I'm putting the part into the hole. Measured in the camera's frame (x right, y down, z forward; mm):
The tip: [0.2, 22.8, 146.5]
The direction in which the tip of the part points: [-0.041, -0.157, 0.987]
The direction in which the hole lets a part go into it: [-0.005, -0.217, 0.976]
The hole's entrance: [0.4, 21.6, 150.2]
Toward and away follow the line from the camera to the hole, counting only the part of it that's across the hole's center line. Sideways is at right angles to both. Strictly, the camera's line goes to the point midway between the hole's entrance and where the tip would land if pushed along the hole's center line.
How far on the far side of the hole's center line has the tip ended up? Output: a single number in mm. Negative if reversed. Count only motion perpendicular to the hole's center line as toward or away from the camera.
0.4

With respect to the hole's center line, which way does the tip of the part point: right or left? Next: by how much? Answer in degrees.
Left, 2°

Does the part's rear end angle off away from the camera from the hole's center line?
No

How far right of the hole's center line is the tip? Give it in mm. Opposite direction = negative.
-0.2
